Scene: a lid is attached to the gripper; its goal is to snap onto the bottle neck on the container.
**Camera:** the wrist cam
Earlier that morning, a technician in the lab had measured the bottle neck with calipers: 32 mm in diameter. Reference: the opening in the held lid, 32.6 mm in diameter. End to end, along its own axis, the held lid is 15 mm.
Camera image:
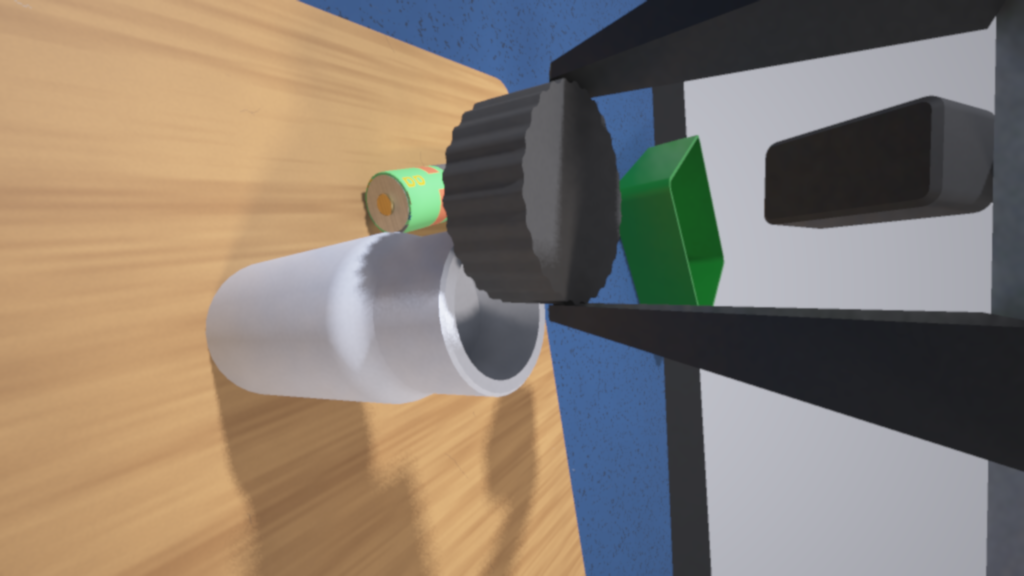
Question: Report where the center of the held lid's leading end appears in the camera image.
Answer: (509, 203)
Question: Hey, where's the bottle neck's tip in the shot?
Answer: (502, 308)
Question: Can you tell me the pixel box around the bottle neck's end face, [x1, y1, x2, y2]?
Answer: [444, 226, 544, 392]
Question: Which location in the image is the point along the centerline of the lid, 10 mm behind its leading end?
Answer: (557, 198)
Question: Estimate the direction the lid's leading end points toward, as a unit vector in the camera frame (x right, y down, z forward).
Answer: [-0.83, -0.01, 0.56]
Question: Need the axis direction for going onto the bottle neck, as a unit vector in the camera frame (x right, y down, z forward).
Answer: [-0.82, 0.09, 0.57]
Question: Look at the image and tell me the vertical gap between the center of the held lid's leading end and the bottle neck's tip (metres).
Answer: 0.0031
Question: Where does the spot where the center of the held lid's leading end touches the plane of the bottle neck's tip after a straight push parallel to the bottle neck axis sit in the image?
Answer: (496, 206)
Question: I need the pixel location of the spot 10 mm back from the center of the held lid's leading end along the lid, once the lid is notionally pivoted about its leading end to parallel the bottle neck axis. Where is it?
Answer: (556, 192)
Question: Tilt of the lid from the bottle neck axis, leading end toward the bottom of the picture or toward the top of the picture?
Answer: Up
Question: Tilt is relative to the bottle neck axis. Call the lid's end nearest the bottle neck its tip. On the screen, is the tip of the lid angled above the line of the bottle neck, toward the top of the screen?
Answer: Yes
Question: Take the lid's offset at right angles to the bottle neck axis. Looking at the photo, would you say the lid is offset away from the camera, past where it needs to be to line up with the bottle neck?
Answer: Yes
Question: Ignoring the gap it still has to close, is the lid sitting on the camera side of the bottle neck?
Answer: No
